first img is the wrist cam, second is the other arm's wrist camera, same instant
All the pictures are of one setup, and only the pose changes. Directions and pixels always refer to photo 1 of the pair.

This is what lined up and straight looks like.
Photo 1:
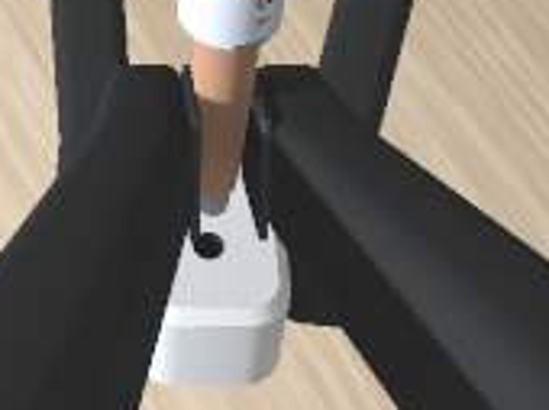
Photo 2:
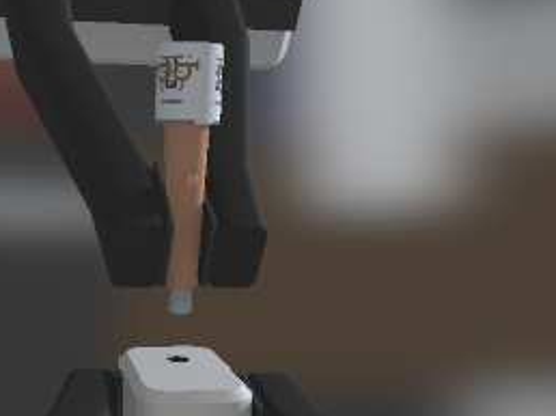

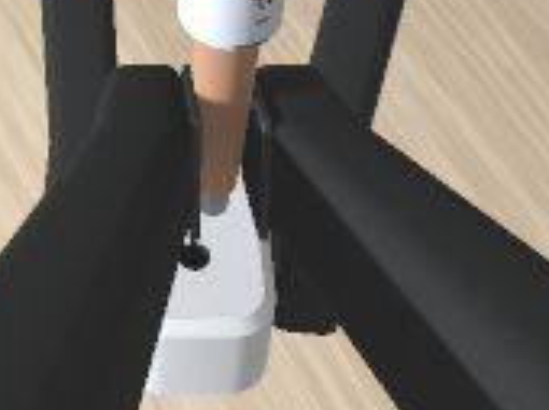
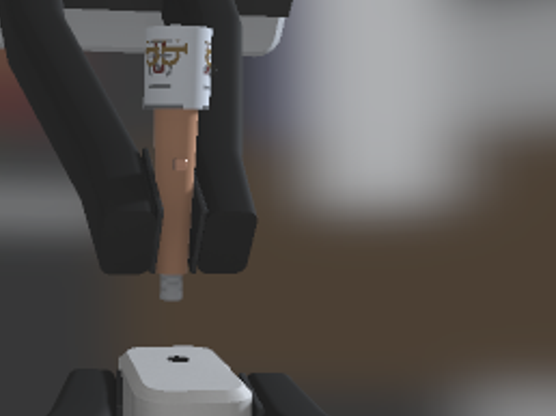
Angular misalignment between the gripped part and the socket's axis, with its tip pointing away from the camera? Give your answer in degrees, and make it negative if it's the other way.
-1
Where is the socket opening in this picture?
(194, 256)
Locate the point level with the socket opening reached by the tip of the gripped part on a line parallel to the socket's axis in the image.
(208, 256)
